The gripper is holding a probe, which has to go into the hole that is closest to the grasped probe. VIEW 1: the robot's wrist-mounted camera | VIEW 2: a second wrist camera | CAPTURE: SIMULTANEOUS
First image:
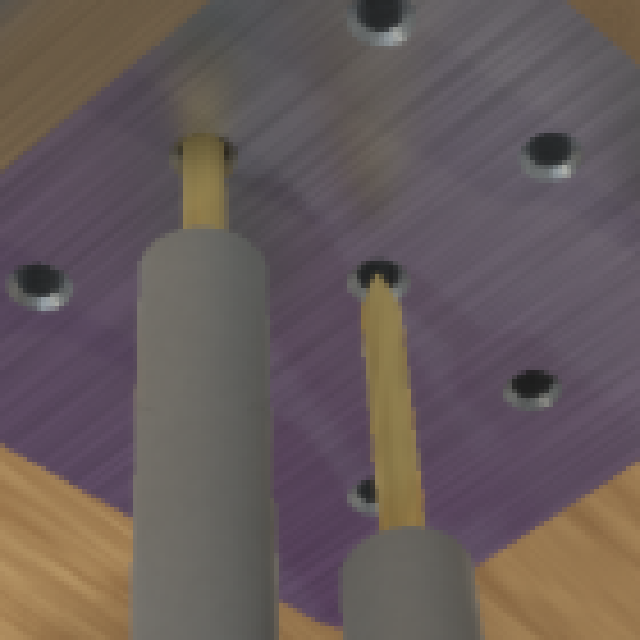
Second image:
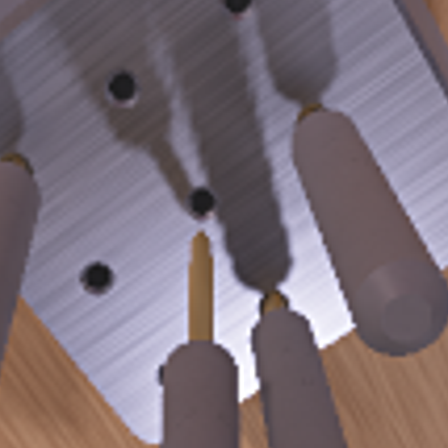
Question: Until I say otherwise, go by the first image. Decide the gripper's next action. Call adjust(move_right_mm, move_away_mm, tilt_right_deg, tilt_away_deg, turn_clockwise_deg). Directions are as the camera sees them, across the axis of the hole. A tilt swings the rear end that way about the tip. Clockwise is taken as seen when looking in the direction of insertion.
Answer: adjust(0.1, 2.5, -1, 10, 0)
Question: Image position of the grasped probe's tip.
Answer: (377, 276)
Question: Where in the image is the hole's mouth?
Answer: (378, 281)
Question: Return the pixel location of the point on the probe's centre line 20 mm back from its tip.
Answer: (395, 458)
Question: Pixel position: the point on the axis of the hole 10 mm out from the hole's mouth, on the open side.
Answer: (386, 386)
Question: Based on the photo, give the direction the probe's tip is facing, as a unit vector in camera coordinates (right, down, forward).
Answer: [-0.18, -0.62, 0.76]
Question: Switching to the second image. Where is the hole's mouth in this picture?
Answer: (202, 203)
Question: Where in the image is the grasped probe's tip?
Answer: (201, 230)
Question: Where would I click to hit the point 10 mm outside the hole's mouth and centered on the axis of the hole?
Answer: (205, 228)
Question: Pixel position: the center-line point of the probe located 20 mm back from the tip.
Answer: (200, 315)
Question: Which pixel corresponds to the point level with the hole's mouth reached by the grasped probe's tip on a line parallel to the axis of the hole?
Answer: (200, 224)
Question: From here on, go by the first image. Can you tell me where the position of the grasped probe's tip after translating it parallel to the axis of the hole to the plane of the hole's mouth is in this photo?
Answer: (376, 255)
